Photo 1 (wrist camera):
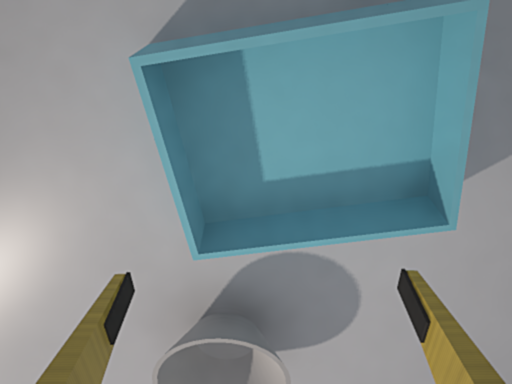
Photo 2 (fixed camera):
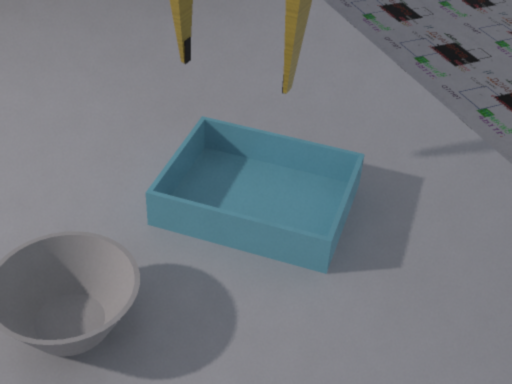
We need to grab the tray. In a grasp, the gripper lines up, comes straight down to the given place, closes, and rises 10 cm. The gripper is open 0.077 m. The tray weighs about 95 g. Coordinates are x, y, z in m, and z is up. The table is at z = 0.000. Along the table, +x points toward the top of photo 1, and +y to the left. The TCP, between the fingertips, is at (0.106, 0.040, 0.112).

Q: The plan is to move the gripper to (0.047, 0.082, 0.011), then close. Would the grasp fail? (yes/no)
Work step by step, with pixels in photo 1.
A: Open fingertips: (130, 232) and (257, 230)
Their height above the table: 0.011 m
Way in: a finger hits the tray at (258, 252).
Answer: yes
